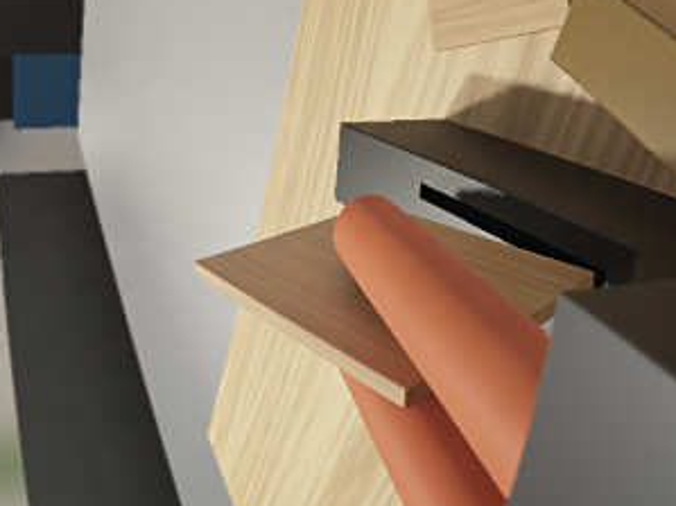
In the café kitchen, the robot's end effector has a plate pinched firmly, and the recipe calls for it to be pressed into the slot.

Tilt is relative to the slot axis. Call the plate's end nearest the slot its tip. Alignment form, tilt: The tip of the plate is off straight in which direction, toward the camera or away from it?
The tip is off straight by 7° away from the camera.

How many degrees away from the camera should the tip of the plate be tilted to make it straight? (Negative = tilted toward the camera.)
-7°

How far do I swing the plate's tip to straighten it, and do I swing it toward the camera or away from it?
7°, toward the camera

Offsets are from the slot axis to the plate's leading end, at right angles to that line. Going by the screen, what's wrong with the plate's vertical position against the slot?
It's low

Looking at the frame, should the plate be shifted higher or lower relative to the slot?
Higher

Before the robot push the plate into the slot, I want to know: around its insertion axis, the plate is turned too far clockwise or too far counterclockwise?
Too far counterclockwise

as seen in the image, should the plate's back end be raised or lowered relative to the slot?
it should be raised.

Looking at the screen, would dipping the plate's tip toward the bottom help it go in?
Yes

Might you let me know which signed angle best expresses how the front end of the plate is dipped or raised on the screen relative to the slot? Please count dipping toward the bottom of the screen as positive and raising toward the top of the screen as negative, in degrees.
-11°
